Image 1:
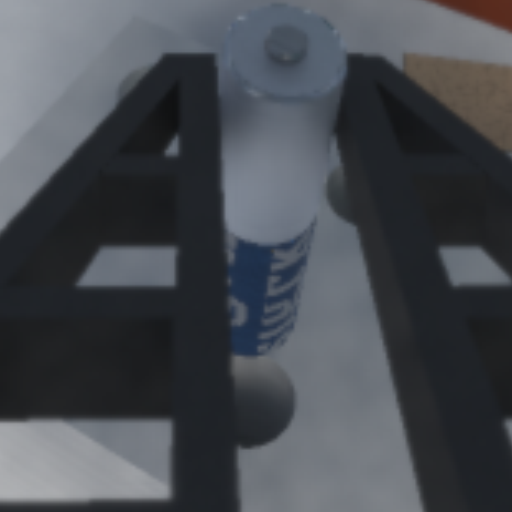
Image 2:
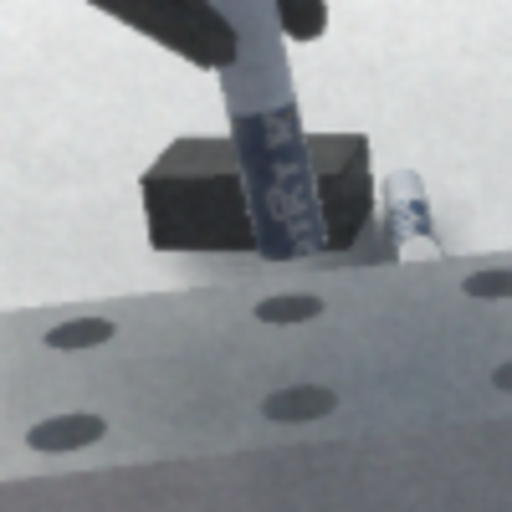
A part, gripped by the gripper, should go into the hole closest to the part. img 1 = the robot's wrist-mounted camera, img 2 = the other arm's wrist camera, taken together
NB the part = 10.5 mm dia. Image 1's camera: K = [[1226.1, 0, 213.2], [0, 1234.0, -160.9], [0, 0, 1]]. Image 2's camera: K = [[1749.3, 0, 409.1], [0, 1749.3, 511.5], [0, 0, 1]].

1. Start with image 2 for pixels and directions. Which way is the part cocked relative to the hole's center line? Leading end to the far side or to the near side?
Near side

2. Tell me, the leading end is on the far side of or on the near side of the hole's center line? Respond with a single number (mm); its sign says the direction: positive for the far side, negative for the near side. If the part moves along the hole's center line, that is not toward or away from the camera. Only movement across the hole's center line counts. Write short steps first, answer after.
Image 2: leading end at (293, 249), hole at (289, 308)
Image 1: leading end at (247, 311), hole at (245, 398)
Let g be the gap along the axis, d the offset away from image 2's camera, and s the offset to the right in image 2
s ≈ 1.8 mm
In image 2 it looks 8.7 mm out along the axis: 0.91 g + 0.41 d = 8.7
In image 1 it looks 8.5 mm out along the axis: 0.5 g - 0.78 d + 0.38 s = 8.5
Solving: g = 10.9 mm, d = -3.0 mm
Answer: -3.0

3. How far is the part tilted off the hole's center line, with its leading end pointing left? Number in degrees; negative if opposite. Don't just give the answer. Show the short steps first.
Leading end at (293, 249)
30 mm back along its center line: (249, 51)
If it were straight, that would be at (268, 52)
The difference has a component of 18.7 px left
At about 7.06 px/mm, that's 18.7 / 7.06 = 2.6 mm
Its upper end leans asin(2.6 / 30) = 5° that way, so its leading end points right
Answer: -5

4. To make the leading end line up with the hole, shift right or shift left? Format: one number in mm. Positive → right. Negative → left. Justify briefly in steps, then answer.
Leading end at (293, 249), hole at (289, 308)
Gap along the axis ≈ 10.9 mm
Pushed straight in, it lands at (302, 314)
Its miss has a component of 11.8 px right
Scale that way ≈ 6.49 px/mm
Offset = 11.8 / 6.49 = 1.8 mm
Answer: -1.8
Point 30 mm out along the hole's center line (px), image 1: (254, 225)
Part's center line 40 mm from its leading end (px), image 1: (281, 79)
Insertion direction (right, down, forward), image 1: [-0.01, 0.81, 0.58]
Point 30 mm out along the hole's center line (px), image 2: (264, 121)
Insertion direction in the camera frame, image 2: [0.08, 0.85, 0.52]
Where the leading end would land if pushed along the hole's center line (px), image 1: (244, 368)
